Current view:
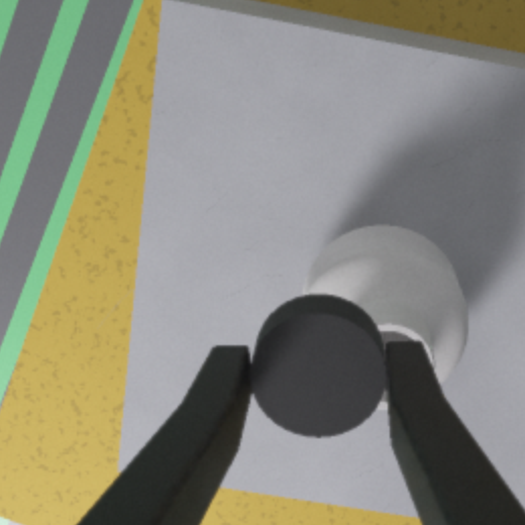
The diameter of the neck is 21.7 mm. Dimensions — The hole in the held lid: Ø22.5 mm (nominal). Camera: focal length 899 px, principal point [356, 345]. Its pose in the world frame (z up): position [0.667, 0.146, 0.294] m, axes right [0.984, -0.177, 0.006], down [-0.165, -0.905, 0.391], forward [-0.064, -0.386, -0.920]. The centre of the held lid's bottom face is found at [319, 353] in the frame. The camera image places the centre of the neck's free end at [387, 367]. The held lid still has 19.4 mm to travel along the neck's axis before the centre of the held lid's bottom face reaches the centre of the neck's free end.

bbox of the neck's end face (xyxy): [341, 324, 432, 408]
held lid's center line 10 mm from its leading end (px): [318, 374]
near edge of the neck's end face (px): [387, 324]
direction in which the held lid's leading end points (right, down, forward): [-0.01, -0.39, 0.92]
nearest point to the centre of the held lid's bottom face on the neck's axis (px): [390, 405]
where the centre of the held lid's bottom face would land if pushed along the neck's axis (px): [322, 318]
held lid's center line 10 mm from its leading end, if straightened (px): [318, 374]

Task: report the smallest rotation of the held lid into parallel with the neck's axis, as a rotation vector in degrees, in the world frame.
[0, 0, 0]

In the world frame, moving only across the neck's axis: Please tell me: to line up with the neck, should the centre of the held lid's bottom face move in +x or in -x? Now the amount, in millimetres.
+x, 12 mm

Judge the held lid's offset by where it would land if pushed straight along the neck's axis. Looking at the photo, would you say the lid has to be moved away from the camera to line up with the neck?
Yes

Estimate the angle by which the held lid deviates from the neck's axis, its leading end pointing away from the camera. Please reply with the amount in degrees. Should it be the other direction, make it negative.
0.0

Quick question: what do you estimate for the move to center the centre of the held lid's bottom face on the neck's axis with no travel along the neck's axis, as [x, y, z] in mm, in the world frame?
[12.1, -14.1, 0.0]
